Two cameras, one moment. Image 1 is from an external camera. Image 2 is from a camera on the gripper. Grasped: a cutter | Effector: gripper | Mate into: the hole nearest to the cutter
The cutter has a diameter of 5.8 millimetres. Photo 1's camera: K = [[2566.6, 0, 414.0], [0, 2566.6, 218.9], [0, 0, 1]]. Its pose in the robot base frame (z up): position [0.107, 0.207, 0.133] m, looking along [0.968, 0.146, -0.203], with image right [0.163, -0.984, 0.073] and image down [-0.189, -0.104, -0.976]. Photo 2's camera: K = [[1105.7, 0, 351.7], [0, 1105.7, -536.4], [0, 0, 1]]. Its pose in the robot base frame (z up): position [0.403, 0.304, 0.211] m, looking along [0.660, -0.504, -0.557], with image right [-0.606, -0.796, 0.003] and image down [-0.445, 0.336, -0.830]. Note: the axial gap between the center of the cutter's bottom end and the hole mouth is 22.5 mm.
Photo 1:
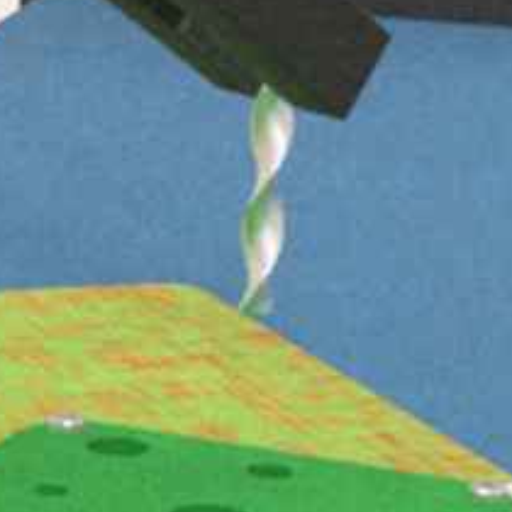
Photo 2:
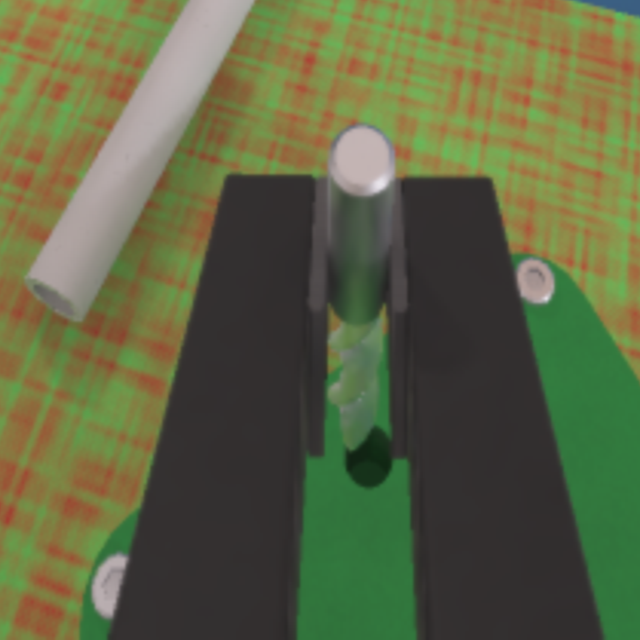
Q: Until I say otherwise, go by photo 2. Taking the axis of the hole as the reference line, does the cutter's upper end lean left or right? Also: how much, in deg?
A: right, 1°
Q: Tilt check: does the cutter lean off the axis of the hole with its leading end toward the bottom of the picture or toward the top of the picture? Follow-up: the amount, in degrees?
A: down, 1°
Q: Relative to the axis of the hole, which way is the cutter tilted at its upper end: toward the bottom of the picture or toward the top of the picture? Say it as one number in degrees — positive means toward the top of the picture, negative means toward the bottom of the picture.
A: 1
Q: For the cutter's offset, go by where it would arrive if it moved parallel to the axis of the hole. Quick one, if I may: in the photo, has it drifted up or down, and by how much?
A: Down, 2.5 mm
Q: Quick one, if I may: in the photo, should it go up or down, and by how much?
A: Up, 2.5 mm
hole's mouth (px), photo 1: (269, 471)
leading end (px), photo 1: (255, 311)
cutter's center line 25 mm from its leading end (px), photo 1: (271, 130)
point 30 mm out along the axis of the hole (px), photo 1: (283, 258)
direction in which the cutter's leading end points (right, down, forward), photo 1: [-0.09, 0.98, 0.20]
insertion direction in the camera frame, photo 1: [-0.07, 0.98, 0.20]
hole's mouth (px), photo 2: (368, 455)
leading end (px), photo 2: (352, 418)
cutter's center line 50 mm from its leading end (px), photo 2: (360, 212)
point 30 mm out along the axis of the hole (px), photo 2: (371, 367)
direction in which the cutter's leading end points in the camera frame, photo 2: [-0.01, 0.84, 0.54]
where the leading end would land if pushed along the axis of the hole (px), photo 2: (352, 480)
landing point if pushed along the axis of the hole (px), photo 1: (245, 470)
